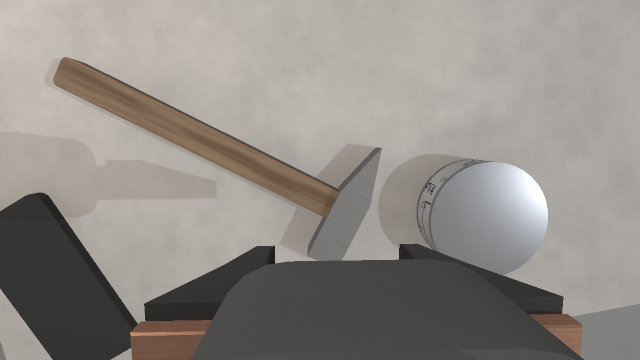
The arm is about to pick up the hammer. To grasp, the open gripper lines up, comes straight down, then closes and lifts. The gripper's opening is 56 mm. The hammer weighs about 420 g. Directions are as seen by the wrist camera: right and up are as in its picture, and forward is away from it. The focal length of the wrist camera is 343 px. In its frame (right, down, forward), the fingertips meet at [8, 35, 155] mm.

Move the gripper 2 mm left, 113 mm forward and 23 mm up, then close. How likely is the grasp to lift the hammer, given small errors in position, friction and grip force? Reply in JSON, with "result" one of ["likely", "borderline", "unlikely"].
{"result": "unlikely"}

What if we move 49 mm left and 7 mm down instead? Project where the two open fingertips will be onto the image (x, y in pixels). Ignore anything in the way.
[166, 274] and [290, 272]

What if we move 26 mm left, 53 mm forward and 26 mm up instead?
[243, 194] and [335, 193]
